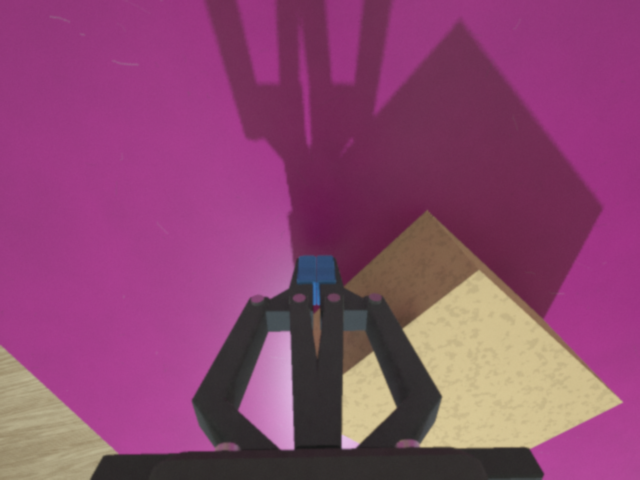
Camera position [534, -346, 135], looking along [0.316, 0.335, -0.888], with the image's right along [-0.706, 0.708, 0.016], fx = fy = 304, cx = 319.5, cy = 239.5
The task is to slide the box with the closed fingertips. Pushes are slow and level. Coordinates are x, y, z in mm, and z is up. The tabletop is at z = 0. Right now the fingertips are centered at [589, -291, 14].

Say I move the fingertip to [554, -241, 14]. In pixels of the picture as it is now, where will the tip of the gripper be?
[438, 283]

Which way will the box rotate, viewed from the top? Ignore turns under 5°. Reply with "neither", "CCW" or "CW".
CW
